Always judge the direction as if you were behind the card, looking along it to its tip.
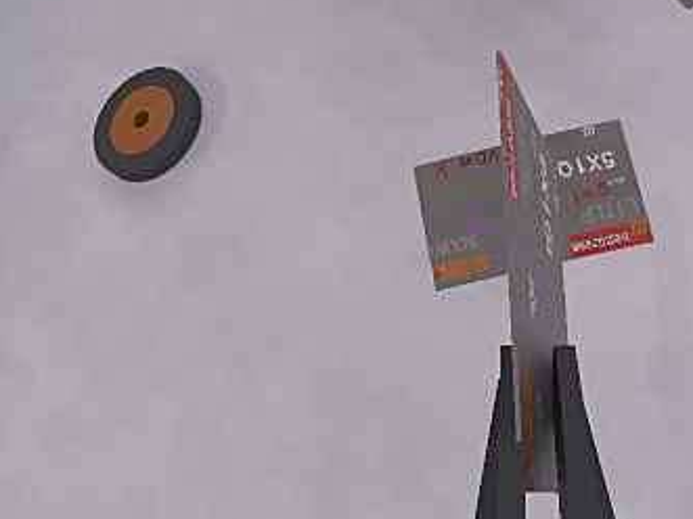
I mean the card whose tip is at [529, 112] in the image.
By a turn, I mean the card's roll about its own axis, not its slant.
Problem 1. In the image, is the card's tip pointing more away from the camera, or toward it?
away

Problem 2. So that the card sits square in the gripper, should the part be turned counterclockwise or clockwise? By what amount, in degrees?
15.1° clockwise
